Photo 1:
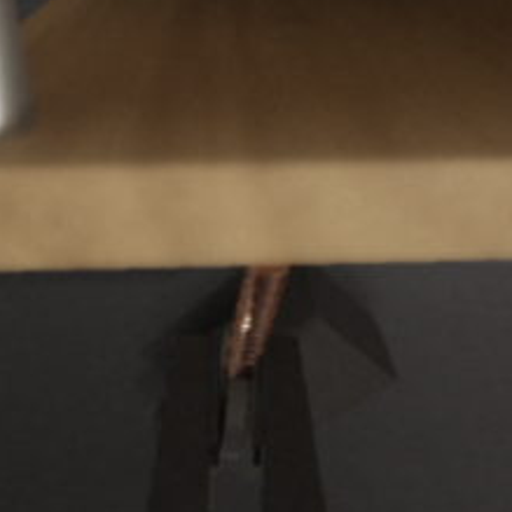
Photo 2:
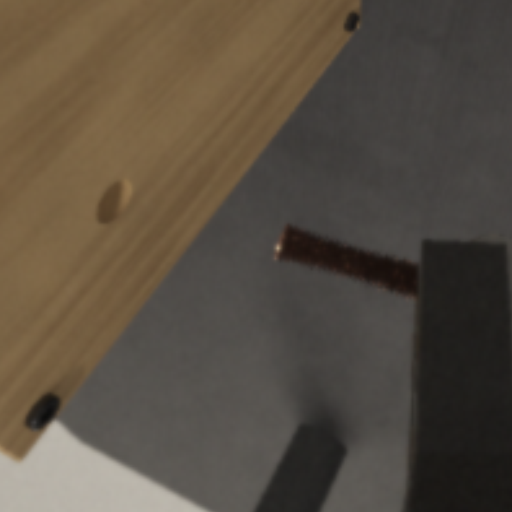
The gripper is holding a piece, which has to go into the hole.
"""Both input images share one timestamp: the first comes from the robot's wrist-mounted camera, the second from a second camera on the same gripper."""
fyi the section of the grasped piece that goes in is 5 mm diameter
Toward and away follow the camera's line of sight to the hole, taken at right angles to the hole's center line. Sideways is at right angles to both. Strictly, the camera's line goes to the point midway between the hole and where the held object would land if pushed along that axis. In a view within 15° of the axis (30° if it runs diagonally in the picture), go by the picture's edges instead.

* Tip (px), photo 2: (281, 241)
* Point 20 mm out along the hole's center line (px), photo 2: (250, 263)
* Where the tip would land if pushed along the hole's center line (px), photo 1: (276, 86)
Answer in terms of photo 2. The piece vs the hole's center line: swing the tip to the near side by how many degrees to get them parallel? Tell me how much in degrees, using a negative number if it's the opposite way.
-13
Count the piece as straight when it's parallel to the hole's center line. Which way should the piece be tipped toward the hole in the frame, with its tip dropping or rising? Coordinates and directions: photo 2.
rising
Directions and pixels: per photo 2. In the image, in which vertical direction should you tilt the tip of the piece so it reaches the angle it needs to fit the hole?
Up
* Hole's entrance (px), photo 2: (114, 201)
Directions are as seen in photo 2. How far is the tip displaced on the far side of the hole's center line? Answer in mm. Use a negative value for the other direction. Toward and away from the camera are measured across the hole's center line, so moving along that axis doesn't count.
2
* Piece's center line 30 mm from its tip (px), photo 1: (230, 396)
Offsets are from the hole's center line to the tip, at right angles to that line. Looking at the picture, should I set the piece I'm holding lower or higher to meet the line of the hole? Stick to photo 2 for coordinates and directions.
lower
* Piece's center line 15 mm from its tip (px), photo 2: (394, 274)
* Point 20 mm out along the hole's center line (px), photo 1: (276, 271)
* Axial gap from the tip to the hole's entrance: 22 mm
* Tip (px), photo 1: (270, 260)
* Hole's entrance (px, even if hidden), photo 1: (283, 101)
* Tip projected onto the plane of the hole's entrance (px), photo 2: (138, 177)
